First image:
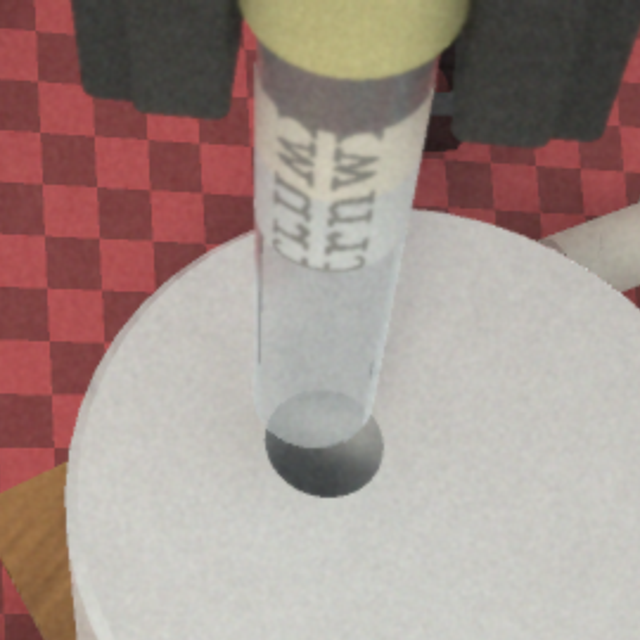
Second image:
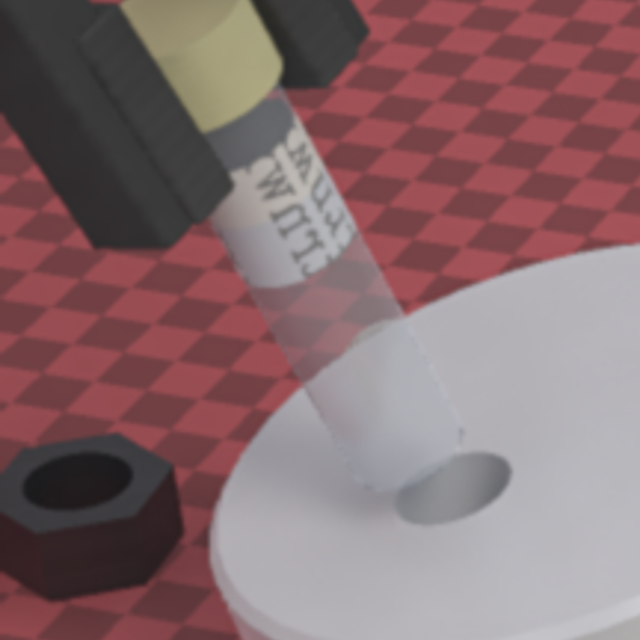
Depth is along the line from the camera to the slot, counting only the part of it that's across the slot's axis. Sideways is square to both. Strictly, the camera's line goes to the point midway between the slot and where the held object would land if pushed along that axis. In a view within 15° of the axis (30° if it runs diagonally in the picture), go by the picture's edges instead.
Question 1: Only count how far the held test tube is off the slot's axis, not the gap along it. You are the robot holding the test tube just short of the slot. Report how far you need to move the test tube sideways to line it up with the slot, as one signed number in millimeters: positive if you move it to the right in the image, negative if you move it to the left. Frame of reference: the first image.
+3.4 mm
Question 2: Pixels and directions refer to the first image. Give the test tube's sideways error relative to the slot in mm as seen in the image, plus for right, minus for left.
-3.4 mm
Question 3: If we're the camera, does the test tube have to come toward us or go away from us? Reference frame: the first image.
toward us
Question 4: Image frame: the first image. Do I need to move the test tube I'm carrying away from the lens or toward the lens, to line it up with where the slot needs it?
I need to move it toward the lens.
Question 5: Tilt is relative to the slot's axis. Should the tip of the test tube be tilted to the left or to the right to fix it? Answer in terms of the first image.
The tip should be tilted to the left.
